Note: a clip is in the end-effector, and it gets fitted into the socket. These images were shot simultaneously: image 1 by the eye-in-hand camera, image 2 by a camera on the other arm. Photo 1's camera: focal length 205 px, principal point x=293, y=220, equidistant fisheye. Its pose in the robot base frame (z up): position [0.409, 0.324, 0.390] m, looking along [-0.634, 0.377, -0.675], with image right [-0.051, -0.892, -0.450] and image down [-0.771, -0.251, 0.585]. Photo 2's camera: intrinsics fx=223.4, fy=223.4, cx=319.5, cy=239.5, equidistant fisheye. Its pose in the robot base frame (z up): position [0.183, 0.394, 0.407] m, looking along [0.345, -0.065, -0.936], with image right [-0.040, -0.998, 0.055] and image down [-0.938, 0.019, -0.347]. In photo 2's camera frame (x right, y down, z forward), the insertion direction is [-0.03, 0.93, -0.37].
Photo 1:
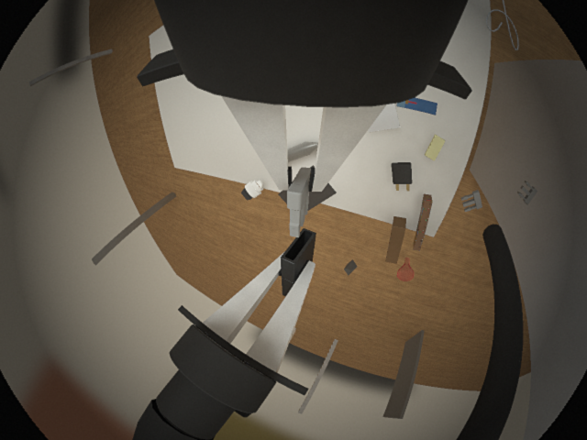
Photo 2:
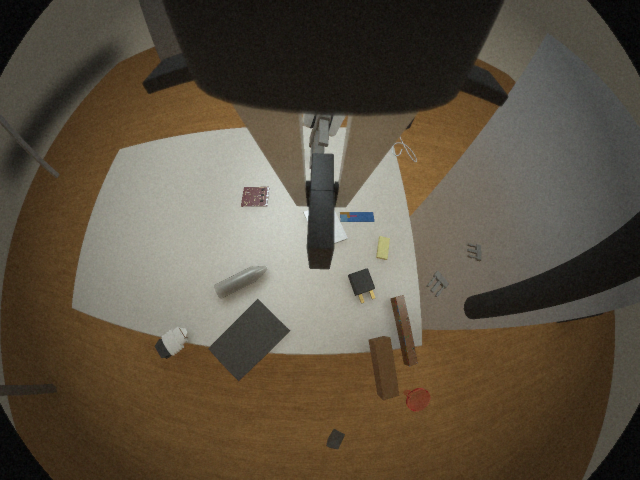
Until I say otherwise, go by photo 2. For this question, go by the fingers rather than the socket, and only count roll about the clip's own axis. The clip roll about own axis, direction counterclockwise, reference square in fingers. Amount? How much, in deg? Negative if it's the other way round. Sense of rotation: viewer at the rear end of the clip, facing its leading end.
-13
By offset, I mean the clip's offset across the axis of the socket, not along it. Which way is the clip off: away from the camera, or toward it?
away
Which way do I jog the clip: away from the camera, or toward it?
toward
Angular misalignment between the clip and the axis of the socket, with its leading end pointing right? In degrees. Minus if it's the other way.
0
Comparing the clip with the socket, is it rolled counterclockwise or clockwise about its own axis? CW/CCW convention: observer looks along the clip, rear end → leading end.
counterclockwise
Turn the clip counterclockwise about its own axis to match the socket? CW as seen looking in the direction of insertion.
no
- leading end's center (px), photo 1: x=299, y=223
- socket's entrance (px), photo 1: x=299, y=244
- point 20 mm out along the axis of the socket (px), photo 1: x=300, y=227
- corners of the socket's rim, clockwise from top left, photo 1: x=304, y=230, x=313, y=233, x=293, y=260, x=284, y=256
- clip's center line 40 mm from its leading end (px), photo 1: x=301, y=180
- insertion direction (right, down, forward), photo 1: [-0.02, 0.76, 0.64]
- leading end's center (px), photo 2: x=318, y=157
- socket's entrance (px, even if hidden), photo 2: x=322, y=173
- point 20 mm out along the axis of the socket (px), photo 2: x=322, y=153
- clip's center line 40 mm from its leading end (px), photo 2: x=319, y=125
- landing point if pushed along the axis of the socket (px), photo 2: x=317, y=176
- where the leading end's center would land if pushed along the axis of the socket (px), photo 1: x=298, y=240
